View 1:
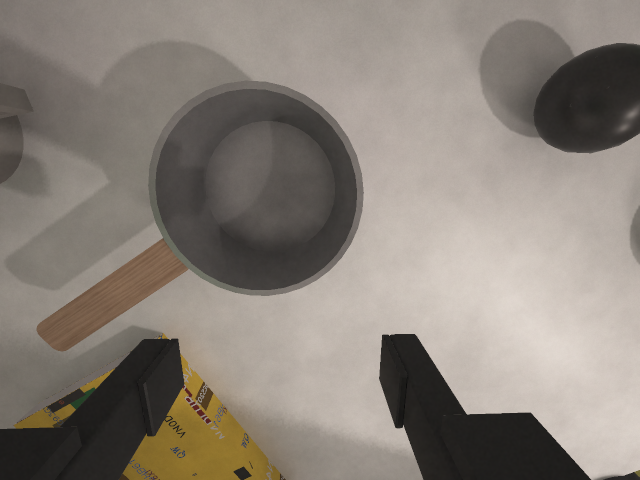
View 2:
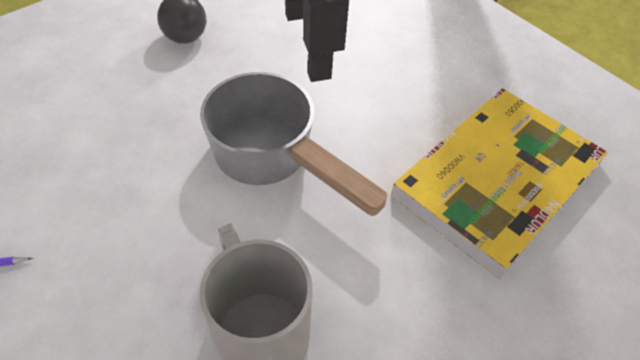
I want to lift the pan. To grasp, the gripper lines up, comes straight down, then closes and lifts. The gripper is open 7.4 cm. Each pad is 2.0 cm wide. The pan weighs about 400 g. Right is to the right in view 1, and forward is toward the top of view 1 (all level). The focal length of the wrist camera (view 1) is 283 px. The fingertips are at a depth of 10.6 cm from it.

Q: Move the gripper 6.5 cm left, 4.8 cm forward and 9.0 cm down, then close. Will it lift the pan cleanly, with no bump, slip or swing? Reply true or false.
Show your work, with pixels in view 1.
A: Open fingertips: [128, 201] and [247, 201]
Their height above the table: 2.5 cm
Way in: clear.
The fingers overlap it by 3.2 cm from their tips.
Width at the pads: 0.8 cm
Once gripped, the pads press on it about 15° from head-on.
Weight: about 400 g
Center of mass: [257, 198], 4.5 cm horizontally from the middle of where it's gripped
The pads can hold that.
Answer: true

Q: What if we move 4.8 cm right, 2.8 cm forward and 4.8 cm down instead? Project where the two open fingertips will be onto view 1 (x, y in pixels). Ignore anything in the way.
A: [309, 250] and [450, 249]

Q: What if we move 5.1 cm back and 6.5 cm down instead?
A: [235, 362] and [351, 359]

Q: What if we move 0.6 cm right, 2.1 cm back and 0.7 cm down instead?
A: [209, 394] and [387, 389]

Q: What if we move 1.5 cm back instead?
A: [186, 394] and [378, 388]

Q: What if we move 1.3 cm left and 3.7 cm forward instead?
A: [128, 267] and [348, 265]

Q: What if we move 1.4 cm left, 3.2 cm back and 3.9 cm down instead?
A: [194, 365] and [334, 361]

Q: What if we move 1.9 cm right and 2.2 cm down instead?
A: [246, 326] and [408, 323]

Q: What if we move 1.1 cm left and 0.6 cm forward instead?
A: [150, 347] and [353, 343]
